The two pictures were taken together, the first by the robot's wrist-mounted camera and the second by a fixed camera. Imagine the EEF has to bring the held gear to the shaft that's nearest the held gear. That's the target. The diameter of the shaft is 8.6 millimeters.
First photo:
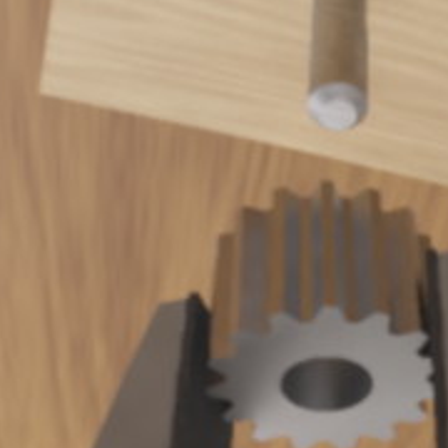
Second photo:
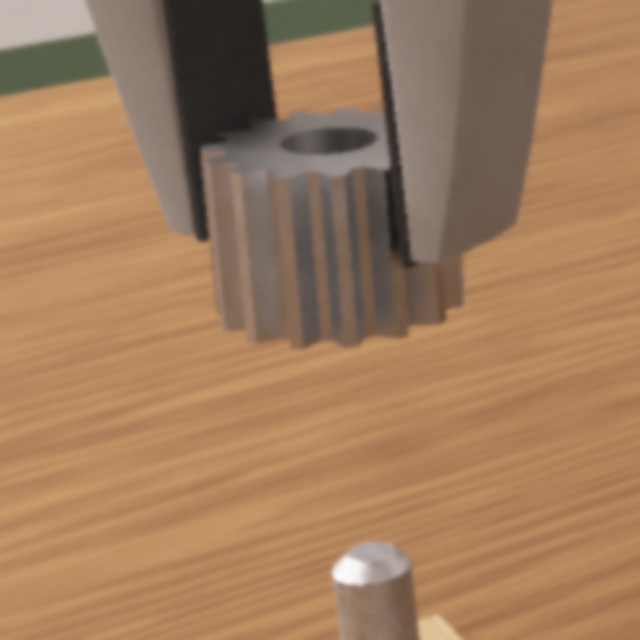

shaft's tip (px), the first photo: (337, 115)
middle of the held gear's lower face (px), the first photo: (323, 261)
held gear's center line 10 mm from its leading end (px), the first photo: (325, 326)
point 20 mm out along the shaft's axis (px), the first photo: (336, 218)
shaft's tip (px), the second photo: (370, 551)
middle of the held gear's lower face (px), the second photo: (342, 304)
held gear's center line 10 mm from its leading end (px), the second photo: (335, 216)
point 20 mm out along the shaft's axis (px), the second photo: (350, 382)
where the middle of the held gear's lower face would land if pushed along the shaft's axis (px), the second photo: (370, 545)
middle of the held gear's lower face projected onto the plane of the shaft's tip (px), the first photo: (327, 109)
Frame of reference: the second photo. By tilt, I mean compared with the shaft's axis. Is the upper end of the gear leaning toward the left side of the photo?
No
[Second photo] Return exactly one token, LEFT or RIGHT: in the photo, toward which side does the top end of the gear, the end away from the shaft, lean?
RIGHT
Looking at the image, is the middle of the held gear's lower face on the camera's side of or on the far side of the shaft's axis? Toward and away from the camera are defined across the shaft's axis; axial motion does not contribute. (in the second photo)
far side
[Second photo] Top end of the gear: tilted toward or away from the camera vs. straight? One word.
toward
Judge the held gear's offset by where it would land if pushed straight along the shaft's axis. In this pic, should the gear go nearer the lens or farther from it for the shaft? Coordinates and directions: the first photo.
Farther
